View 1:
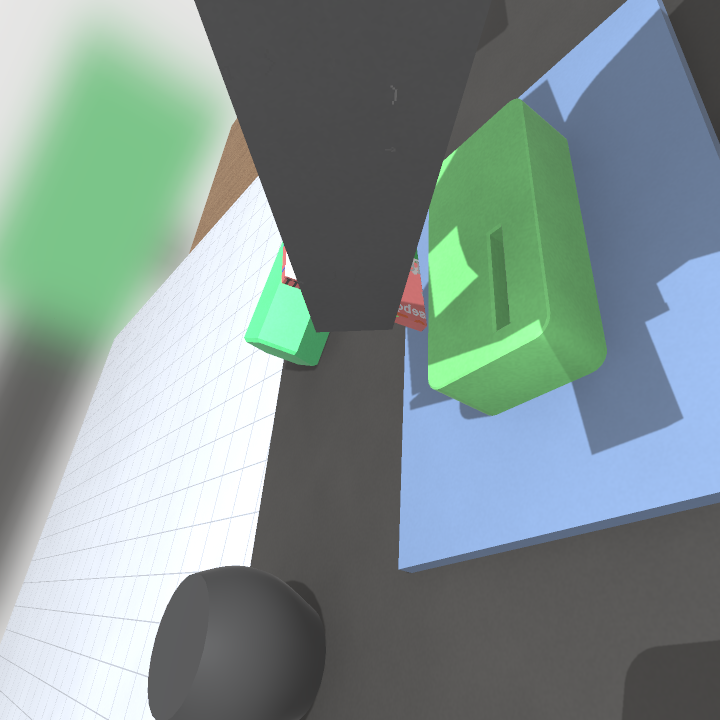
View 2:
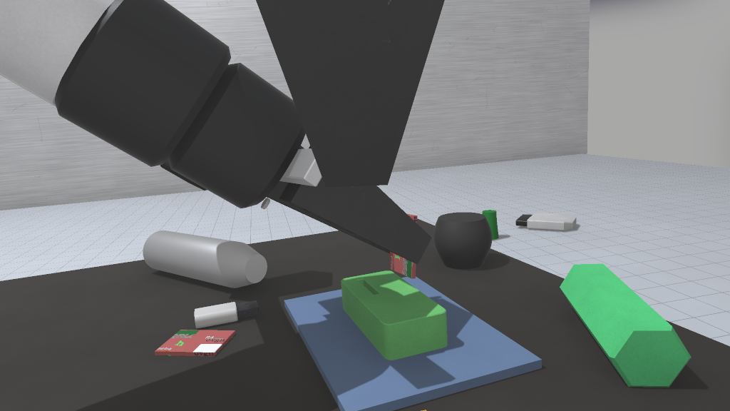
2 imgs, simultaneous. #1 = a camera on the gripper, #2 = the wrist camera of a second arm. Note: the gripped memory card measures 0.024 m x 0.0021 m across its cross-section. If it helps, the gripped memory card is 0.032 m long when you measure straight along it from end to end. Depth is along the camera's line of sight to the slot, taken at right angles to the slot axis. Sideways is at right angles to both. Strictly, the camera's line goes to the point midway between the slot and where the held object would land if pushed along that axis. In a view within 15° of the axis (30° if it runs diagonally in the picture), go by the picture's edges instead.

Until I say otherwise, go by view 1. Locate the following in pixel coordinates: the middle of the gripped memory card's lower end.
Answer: (419, 286)
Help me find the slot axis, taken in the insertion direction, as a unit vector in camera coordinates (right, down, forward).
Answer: [0.80, 0.37, 0.48]
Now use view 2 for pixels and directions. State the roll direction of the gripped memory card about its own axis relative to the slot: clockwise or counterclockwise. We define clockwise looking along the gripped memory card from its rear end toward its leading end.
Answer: counterclockwise
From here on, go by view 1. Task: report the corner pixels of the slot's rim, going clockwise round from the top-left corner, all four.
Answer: (488, 233), (499, 225), (507, 322), (494, 329)
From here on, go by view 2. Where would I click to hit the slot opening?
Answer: (368, 286)
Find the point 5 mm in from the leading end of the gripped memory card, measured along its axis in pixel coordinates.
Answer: (402, 264)
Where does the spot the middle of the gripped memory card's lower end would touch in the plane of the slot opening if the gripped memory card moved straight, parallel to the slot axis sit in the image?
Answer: (402, 283)
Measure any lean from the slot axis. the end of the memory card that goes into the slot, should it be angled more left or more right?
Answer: right
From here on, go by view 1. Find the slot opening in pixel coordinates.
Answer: (497, 275)
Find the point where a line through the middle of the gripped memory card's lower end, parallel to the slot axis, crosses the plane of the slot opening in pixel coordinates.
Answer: (436, 296)
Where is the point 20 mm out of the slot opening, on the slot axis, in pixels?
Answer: (422, 227)
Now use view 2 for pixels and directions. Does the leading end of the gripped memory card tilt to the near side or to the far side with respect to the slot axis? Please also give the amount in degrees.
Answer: 6° to the near side
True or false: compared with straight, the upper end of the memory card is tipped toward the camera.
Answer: False
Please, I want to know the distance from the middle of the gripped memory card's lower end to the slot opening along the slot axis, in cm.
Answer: 0.5
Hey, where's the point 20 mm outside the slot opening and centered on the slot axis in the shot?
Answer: (365, 249)
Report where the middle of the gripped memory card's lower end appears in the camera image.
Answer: (401, 273)
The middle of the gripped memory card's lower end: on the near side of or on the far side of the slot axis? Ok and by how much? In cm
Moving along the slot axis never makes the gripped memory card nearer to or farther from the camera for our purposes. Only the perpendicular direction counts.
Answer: 0.2 cm to the far side
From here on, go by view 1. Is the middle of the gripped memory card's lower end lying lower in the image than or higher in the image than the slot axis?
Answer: lower
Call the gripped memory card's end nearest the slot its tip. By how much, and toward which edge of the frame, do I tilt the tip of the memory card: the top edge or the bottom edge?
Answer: 8° toward the bottom edge
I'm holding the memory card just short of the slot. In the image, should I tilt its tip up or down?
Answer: Down
